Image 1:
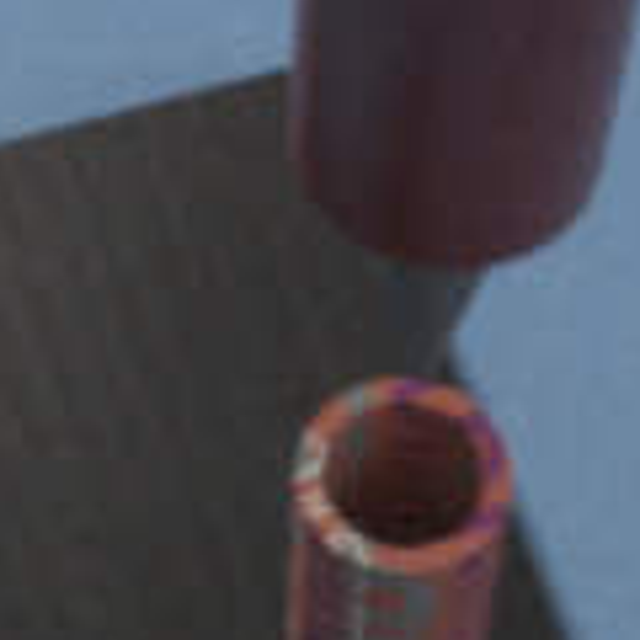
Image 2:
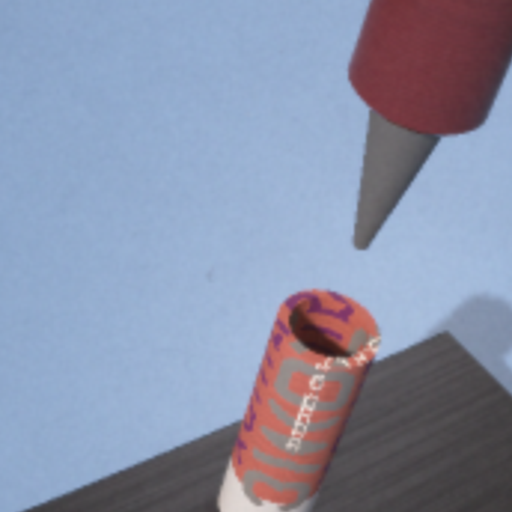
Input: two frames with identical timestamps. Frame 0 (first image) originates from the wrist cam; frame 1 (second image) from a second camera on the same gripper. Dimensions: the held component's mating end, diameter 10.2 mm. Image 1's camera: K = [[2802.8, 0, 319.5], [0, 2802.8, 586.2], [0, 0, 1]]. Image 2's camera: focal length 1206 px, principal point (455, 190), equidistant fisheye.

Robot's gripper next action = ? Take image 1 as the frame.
It's lined up and straight, so slide it straight in.
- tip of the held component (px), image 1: (420, 362)
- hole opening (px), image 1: (404, 474)
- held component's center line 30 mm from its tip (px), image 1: (457, 66)
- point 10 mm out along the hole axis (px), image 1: (414, 399)
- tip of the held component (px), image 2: (360, 244)
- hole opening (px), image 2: (329, 327)
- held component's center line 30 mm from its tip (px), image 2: (436, 44)
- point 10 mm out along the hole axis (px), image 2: (349, 273)
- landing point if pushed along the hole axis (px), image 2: (329, 326)
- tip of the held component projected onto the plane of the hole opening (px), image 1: (406, 475)
